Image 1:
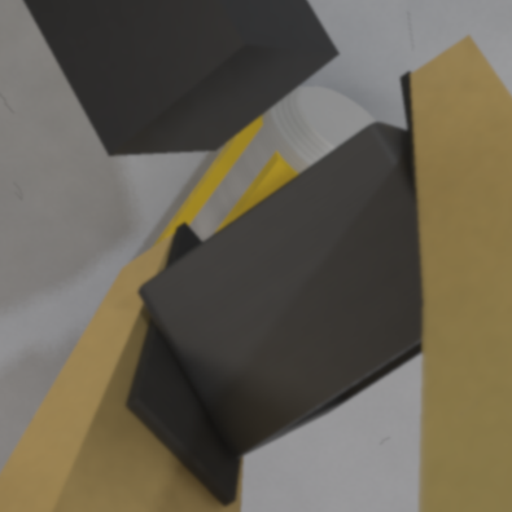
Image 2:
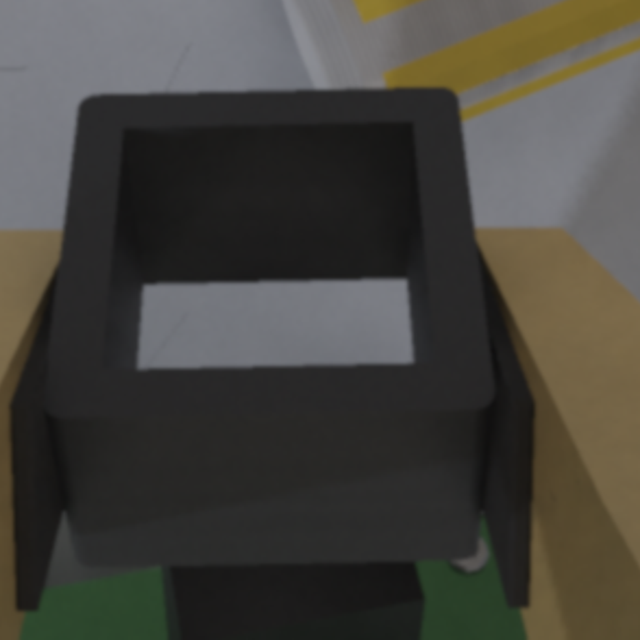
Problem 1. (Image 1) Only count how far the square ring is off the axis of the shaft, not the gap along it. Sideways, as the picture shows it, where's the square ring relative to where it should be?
Too far right

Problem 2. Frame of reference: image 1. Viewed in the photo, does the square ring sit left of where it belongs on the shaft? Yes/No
No

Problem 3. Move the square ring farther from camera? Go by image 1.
No

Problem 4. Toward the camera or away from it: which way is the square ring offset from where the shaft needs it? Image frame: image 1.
Away

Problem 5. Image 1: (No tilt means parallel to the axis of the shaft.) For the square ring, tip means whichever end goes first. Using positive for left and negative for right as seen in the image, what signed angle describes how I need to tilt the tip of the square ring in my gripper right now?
-2°
